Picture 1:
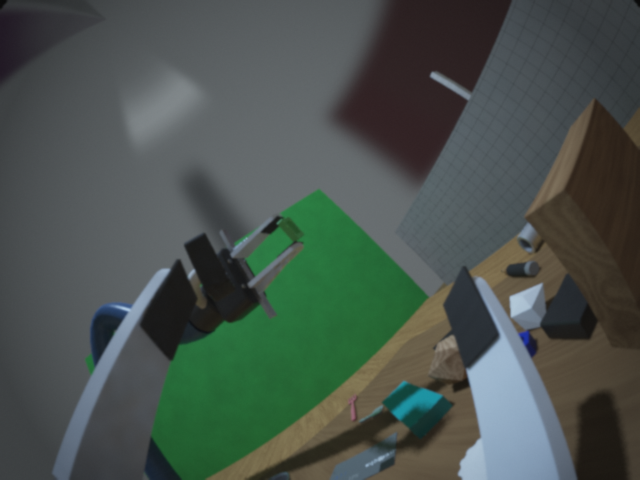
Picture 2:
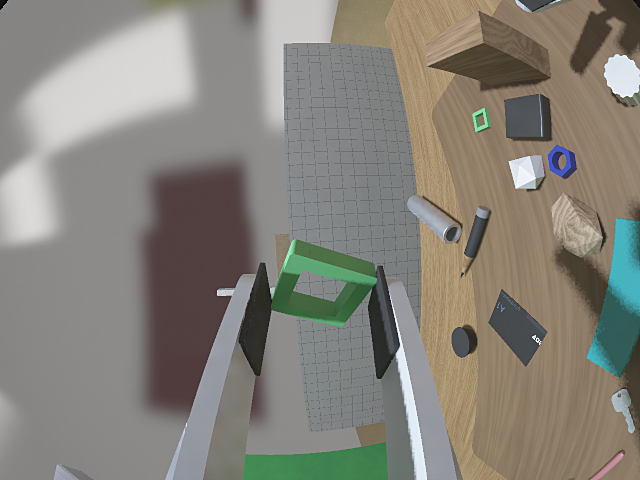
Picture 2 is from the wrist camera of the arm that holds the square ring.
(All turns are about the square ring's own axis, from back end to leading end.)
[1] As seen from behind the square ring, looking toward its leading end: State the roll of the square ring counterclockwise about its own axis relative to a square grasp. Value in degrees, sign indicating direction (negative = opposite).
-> -19.6
